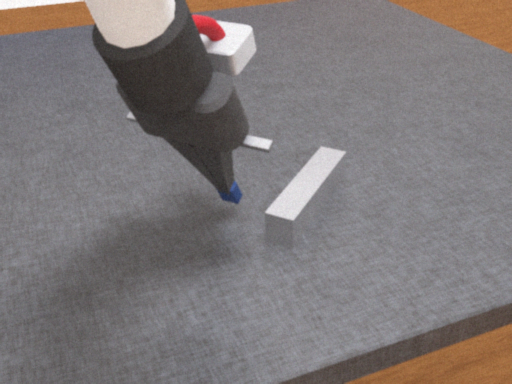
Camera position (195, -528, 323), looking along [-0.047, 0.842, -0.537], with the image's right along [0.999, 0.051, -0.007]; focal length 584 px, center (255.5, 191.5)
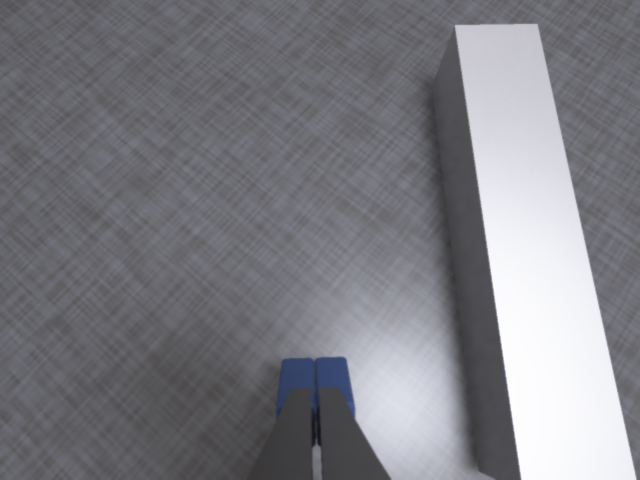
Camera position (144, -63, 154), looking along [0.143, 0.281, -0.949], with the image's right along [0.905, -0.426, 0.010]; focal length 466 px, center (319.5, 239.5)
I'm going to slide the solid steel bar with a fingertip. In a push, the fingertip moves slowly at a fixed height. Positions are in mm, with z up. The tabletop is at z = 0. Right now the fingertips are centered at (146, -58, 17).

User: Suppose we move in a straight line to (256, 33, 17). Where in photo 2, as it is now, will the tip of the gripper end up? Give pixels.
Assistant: (482, 12)

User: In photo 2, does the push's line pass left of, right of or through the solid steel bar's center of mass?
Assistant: Left of it

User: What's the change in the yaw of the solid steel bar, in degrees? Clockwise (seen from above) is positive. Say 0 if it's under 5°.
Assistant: 13
